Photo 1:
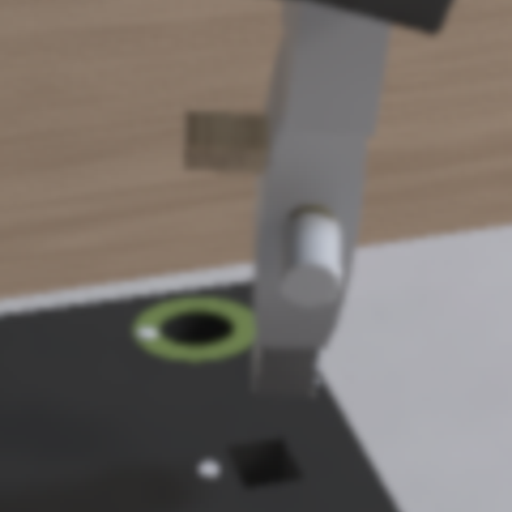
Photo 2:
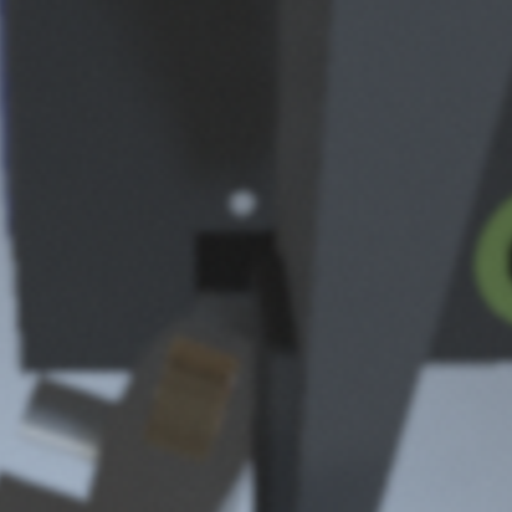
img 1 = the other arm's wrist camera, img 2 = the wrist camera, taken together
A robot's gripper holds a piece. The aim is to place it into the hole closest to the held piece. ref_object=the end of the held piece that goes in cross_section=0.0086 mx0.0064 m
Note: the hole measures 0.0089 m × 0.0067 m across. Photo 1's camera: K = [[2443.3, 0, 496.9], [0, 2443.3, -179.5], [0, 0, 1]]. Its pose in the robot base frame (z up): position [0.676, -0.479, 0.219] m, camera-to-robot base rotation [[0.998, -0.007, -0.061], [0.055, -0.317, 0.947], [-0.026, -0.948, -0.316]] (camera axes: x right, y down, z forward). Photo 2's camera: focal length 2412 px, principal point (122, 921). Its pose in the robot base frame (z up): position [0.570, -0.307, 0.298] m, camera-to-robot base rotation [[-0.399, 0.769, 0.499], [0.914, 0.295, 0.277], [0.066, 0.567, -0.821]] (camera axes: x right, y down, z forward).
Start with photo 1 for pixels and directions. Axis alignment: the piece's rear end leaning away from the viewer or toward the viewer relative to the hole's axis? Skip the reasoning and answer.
Toward
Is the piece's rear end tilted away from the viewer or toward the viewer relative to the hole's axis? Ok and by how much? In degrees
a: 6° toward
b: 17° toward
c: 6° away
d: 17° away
b
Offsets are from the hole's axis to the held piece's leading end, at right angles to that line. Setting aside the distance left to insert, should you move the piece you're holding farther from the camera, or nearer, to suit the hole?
Farther
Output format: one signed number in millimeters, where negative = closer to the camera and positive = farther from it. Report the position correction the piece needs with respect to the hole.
0.8
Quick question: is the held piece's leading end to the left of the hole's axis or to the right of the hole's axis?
Right
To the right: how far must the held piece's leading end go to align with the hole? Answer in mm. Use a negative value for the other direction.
-2.0
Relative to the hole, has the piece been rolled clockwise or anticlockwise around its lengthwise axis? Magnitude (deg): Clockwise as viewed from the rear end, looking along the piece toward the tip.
Clockwise, 14°
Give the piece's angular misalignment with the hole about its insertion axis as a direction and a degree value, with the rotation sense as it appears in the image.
clockwise 14 deg
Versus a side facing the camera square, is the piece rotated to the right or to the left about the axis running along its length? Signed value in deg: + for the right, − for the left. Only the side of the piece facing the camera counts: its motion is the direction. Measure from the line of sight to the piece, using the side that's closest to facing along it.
6
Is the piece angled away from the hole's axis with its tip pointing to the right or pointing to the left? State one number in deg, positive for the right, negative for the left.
-5
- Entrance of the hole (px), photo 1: (264, 462)
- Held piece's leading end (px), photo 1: (284, 367)
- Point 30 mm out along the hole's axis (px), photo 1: (267, 213)
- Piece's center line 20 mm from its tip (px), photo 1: (302, 230)
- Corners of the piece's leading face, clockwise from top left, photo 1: (255, 338), (311, 340), (313, 396), (255, 394)
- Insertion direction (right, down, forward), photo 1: [-0.04, 0.96, 0.29]
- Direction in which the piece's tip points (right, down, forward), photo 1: [-0.14, 0.83, 0.54]
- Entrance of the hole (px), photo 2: (239, 262)
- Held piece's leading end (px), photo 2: (237, 333)
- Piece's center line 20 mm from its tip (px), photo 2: (192, 429)
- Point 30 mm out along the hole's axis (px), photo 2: (274, 402)
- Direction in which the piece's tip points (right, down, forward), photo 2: [0.23, -0.61, 0.76]
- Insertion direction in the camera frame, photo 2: [-0.07, -0.62, 0.78]
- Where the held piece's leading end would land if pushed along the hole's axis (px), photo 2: (225, 279)
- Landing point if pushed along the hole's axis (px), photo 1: (282, 466)
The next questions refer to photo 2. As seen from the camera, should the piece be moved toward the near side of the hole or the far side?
near
